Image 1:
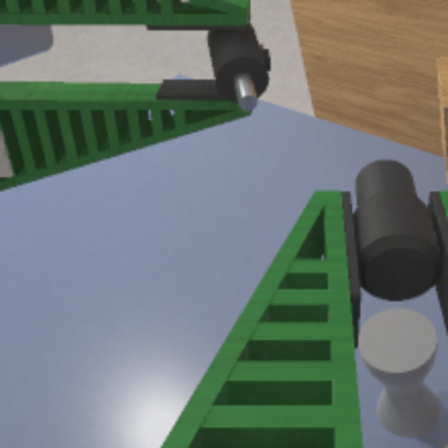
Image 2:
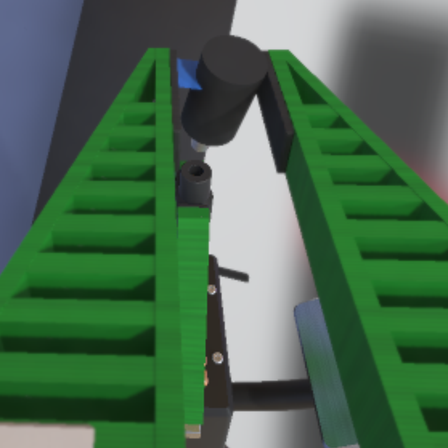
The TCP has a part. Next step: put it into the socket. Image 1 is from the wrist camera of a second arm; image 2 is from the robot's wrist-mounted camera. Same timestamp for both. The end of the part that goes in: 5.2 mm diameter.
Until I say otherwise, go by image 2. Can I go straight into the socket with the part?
No. Tilt the part's tail end 10° left and 11° away from the camera, pivoting on its tip. Shift the part 32 mm away from the camera. Then push it straight in.
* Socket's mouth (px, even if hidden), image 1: (384, 183)
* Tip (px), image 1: (248, 103)
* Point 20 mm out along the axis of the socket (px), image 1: (375, 136)
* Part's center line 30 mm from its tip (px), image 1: (234, 47)
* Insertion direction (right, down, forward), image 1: [-0.01, 0.54, -0.84]
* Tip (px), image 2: (199, 144)
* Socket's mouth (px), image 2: (196, 170)
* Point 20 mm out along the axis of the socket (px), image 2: (199, 131)
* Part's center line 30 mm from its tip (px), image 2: (228, 75)
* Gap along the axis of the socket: 45 mm
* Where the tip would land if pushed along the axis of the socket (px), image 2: (191, 243)
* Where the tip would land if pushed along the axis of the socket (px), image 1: (230, 197)
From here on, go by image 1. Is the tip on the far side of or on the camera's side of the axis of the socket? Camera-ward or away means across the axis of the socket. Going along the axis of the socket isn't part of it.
Far side
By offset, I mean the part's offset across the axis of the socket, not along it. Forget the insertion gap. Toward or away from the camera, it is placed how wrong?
Too far away from the camera
